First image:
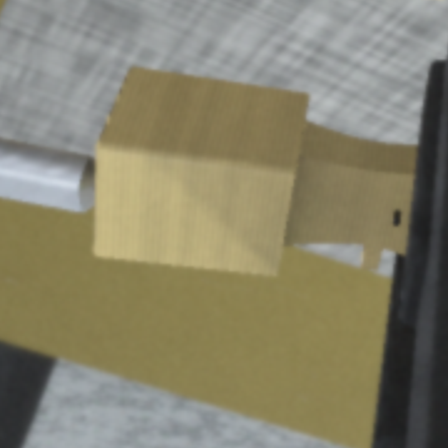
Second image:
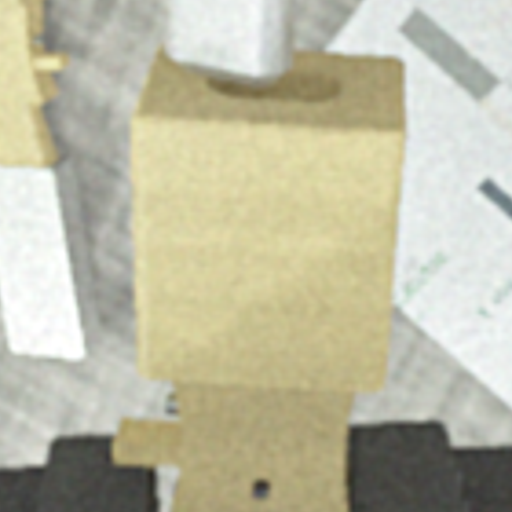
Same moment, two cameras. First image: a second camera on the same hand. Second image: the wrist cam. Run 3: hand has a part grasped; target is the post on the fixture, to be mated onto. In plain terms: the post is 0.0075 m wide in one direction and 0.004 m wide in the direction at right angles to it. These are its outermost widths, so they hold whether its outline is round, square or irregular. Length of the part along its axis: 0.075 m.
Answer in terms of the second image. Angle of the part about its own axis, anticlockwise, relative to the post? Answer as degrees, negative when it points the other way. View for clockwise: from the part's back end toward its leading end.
-19
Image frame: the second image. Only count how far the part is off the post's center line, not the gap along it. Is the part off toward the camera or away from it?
away
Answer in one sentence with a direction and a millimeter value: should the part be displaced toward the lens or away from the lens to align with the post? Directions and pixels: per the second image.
It should be displaced 1.0 mm toward the lens.
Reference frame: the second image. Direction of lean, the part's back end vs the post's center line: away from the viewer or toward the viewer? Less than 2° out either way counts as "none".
away
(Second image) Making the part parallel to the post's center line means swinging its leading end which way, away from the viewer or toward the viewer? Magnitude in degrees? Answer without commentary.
away, 4°
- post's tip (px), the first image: (98, 186)
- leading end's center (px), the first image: (111, 160)
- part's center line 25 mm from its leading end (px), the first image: (369, 194)
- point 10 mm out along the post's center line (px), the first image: (203, 206)
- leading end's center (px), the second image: (275, 84)
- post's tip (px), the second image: (227, 73)
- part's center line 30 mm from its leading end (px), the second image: (263, 486)
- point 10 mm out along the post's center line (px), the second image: (219, 231)
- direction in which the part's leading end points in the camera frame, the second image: [0.05, -0.84, -0.54]
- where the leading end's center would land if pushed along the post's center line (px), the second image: (276, 71)
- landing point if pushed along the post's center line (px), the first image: (103, 158)
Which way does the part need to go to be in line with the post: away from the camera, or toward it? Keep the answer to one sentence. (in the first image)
It needs to go away from the camera.
